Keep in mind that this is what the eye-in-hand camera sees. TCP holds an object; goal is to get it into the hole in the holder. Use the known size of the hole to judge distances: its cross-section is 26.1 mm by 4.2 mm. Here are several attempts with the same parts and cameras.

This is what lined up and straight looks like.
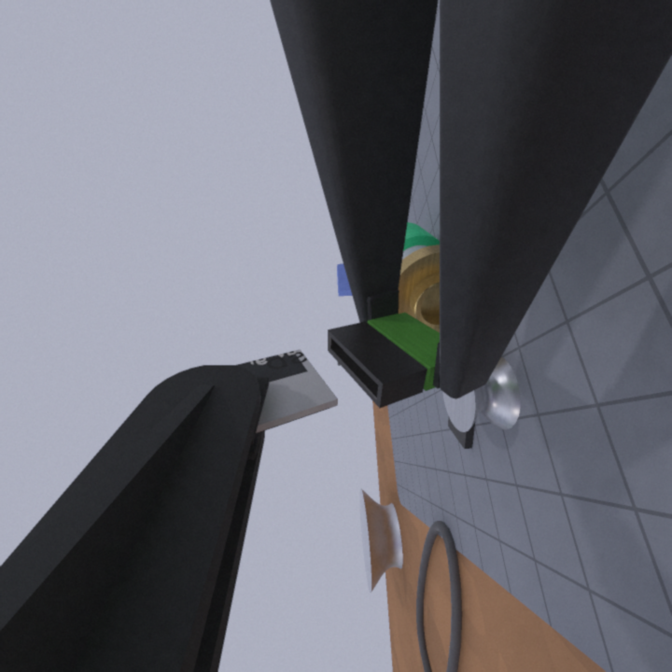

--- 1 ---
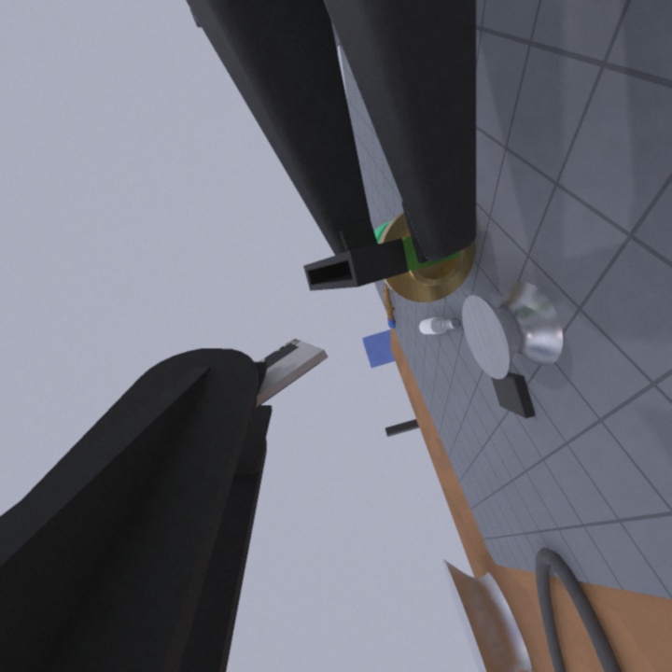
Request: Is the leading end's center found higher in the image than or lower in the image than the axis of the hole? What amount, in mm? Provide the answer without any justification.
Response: 16.0 mm lower
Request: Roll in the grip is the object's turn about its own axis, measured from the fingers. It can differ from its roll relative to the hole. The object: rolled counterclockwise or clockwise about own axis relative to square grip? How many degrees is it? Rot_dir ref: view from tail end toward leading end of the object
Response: 23 degrees counterclockwise
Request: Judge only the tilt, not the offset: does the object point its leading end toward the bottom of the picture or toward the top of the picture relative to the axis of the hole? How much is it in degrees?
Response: 15 degrees up
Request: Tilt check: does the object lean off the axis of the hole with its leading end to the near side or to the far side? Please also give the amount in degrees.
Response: 4 degrees to the near side
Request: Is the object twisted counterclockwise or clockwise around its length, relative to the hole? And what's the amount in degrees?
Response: 1 degree counterclockwise

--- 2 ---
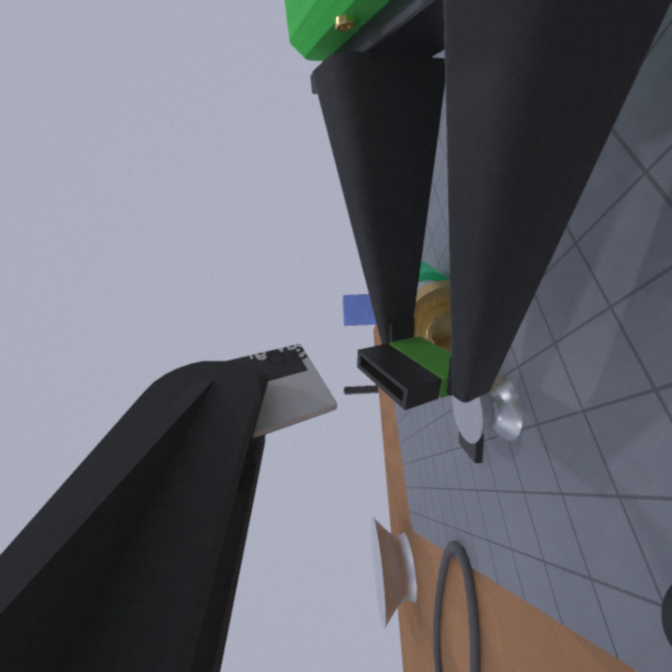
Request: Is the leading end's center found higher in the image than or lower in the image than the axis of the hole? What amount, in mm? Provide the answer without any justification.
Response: 5.6 mm higher
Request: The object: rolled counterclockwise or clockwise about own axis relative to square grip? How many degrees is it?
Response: 9 degrees clockwise
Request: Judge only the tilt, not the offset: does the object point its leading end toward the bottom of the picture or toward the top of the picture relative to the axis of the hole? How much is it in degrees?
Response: 2 degrees up
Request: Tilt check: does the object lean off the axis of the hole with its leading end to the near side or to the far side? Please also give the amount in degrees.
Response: 1 degree to the near side
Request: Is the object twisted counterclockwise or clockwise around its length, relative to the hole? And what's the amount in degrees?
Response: 14 degrees clockwise
